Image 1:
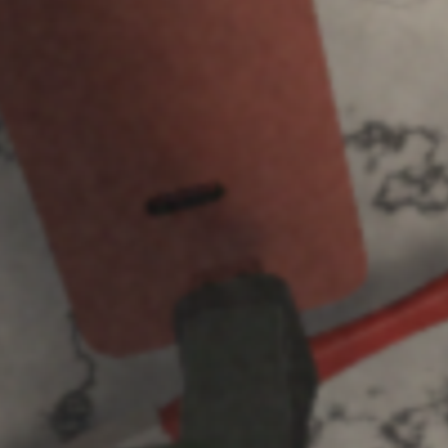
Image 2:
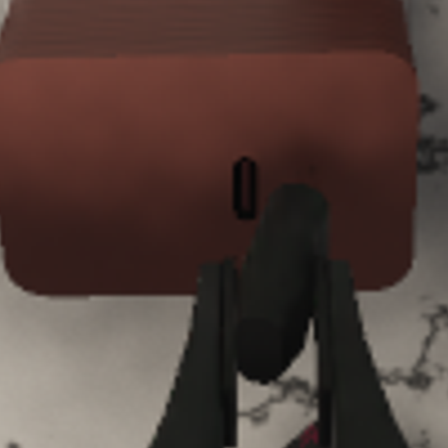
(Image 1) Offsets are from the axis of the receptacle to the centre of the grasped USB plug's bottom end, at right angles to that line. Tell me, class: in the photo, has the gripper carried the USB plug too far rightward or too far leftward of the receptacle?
It has carried it too far rightward.
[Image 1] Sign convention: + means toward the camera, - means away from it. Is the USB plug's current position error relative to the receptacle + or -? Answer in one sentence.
The error is -.
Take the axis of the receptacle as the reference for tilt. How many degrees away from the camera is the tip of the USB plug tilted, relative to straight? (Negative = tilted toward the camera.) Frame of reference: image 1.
11.9°
